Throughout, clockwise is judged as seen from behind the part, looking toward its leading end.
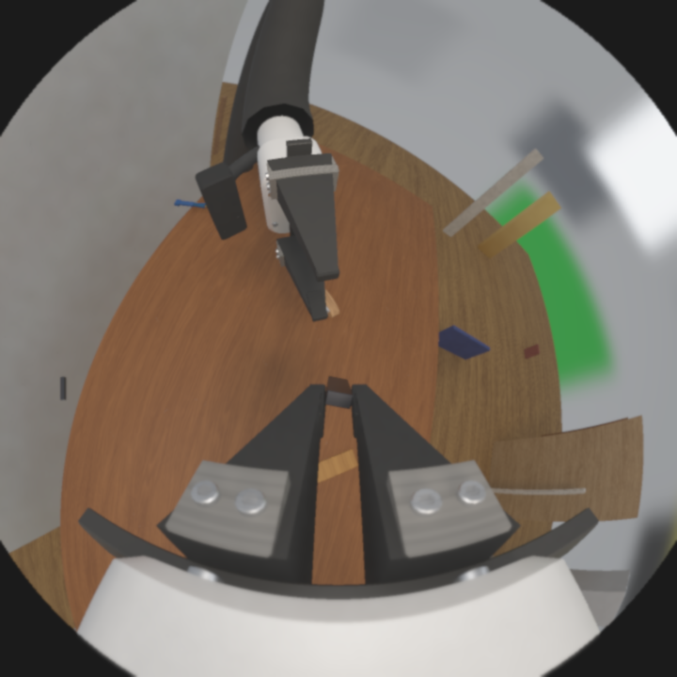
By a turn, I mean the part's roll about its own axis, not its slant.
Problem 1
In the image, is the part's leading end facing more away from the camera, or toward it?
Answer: Away

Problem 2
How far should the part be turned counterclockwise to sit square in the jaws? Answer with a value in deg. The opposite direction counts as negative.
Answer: 12
